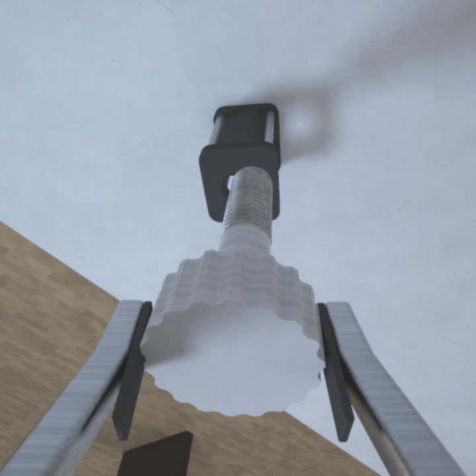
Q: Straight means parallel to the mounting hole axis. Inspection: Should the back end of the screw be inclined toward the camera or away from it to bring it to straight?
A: The back end should be inclined 4° away from the camera.
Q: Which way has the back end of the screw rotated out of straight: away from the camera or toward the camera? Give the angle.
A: Toward the camera, 4°
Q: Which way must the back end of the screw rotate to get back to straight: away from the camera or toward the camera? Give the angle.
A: Away from the camera, 4°
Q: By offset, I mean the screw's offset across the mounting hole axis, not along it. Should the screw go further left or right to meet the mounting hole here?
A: left
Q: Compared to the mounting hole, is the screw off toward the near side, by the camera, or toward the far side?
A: Toward the near side, 24 mm.
